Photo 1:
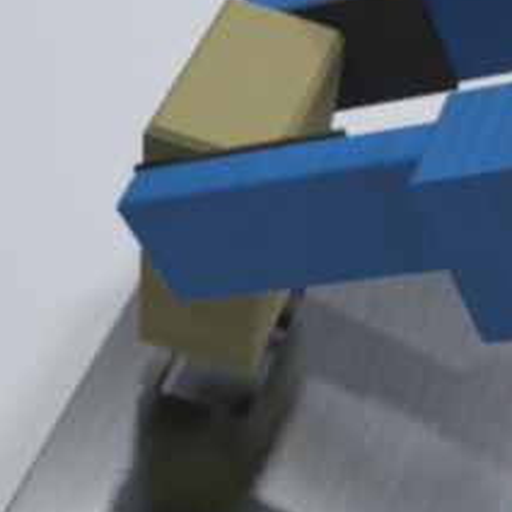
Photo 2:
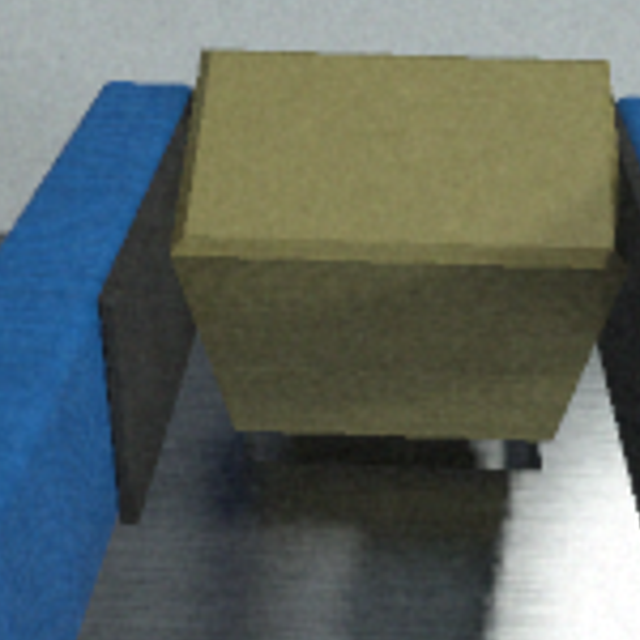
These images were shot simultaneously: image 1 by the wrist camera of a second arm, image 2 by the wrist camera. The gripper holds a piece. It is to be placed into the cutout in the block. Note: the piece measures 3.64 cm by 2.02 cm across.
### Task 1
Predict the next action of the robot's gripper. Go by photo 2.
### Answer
It's lined up and straight, so slide it straight in.
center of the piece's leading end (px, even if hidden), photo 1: [230, 292]
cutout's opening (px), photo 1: [226, 330]
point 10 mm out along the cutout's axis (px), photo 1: [229, 294]
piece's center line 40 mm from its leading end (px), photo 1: [245, 122]
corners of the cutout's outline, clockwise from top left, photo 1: [208, 250], [308, 283], [245, 418], [136, 383]
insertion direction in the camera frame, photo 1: [-0.20, 0.58, 0.79]
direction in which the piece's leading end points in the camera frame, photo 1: [-0.19, 0.57, 0.80]
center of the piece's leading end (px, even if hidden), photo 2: [395, 354]
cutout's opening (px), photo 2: [394, 383]
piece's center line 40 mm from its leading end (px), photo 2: [400, 197]
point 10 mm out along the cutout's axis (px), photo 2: [396, 356]
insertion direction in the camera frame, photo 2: [-0.01, 0.56, 0.83]
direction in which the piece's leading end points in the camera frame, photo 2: [0.00, 0.56, 0.83]
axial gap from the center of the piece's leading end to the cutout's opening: 1.06 cm
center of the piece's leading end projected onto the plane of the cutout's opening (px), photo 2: [393, 383]
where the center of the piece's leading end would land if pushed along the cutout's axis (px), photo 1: [226, 331]
